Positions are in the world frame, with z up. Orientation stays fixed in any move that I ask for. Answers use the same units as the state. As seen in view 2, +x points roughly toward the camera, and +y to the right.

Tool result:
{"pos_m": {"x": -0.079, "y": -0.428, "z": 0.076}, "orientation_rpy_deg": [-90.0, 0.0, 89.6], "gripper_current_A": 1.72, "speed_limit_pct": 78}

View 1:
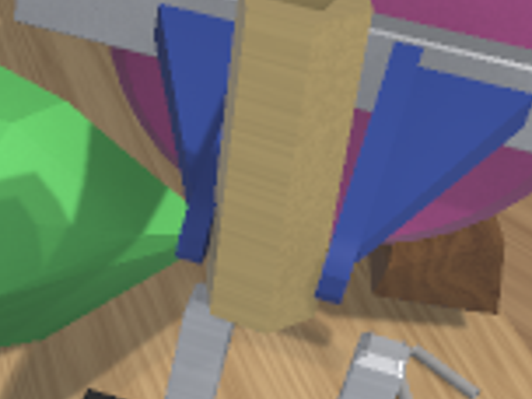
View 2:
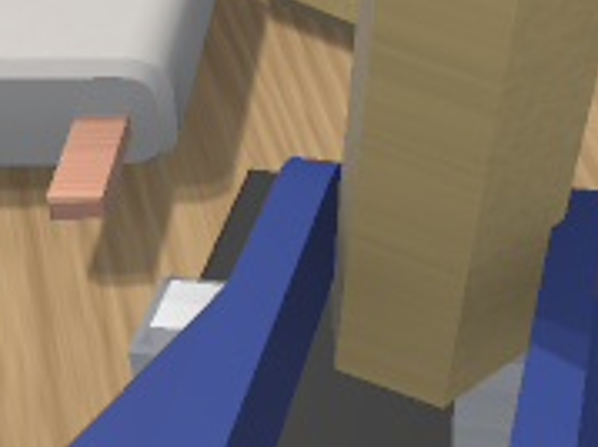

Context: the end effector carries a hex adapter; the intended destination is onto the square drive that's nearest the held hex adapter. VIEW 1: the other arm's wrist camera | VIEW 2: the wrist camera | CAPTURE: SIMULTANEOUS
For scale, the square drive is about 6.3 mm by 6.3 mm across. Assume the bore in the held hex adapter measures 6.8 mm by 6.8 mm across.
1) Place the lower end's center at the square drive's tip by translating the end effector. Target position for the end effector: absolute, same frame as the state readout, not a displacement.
{"x": -0.079, "y": -0.423, "z": 0.074}
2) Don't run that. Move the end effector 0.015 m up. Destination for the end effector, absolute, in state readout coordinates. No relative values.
{"x": -0.079, "y": -0.428, "z": 0.091}
